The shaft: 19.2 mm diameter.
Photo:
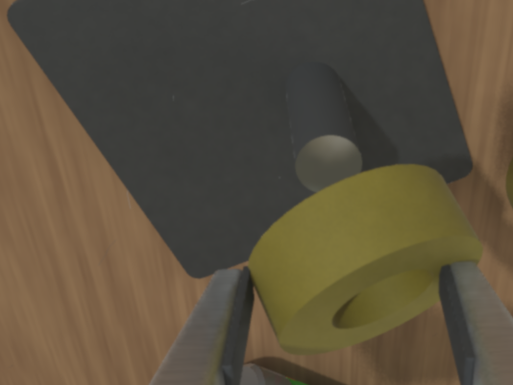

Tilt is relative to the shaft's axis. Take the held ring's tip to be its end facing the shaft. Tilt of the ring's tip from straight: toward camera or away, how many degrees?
Toward, 29°
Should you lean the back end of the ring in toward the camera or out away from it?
toward
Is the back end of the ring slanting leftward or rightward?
It slants rightward.
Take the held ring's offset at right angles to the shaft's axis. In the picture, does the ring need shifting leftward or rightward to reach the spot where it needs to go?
It needs shifting leftward.
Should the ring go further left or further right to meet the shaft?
left
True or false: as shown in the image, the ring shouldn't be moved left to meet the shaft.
False
